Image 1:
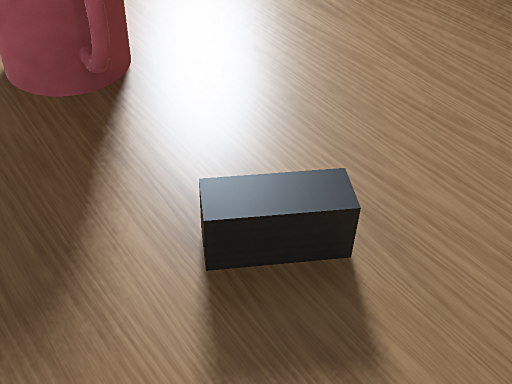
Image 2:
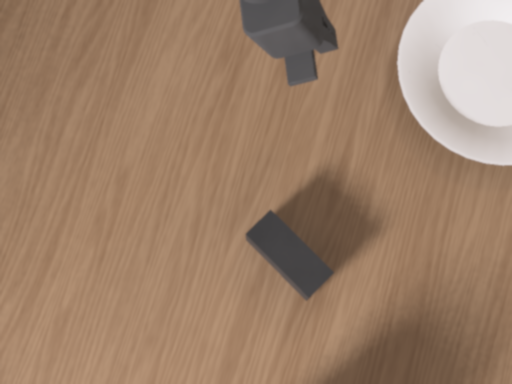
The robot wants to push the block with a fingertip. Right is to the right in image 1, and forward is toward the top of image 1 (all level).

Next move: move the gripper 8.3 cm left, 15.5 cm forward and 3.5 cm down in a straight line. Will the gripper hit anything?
No.
